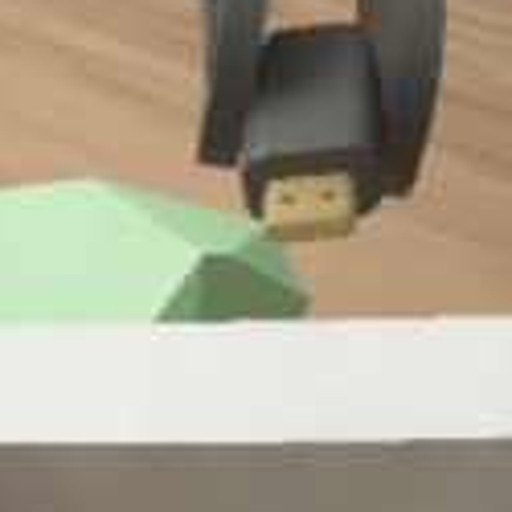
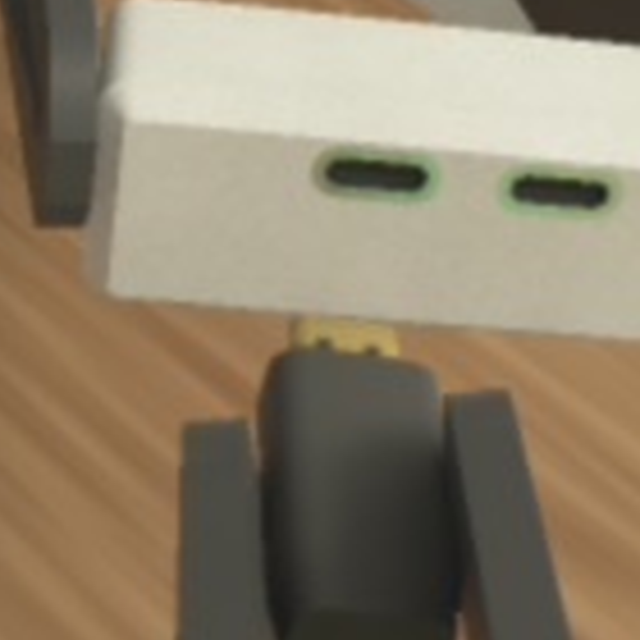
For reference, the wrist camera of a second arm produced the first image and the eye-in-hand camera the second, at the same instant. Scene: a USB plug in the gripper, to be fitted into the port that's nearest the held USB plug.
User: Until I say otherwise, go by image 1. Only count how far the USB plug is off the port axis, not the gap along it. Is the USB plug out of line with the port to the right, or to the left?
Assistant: right
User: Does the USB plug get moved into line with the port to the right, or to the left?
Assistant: left
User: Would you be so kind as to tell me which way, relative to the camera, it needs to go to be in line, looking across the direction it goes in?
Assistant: Toward the camera
